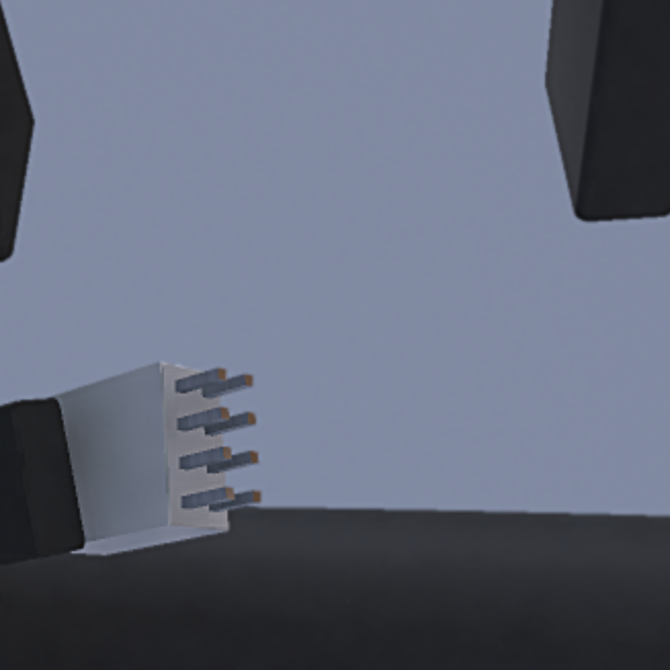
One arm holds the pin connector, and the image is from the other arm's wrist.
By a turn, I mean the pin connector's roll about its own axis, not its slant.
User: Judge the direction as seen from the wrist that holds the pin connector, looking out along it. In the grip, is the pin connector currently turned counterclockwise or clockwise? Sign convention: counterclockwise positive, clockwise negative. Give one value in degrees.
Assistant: 11.4
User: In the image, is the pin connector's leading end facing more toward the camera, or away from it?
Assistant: toward
